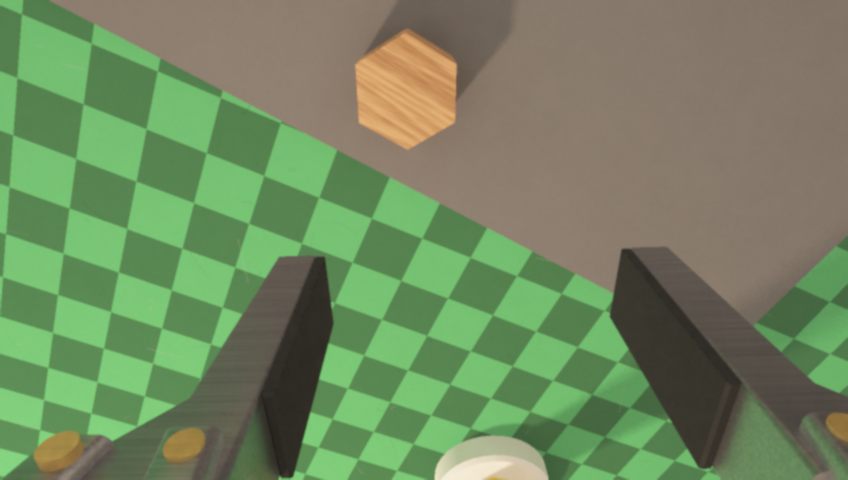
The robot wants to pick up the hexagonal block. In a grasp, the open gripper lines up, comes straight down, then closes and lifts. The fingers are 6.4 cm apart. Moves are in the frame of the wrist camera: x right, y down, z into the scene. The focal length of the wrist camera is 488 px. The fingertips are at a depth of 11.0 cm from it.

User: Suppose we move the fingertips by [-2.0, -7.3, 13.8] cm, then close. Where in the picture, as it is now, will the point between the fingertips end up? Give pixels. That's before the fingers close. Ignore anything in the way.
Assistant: [406, 117]

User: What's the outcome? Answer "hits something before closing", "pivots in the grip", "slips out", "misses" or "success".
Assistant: success
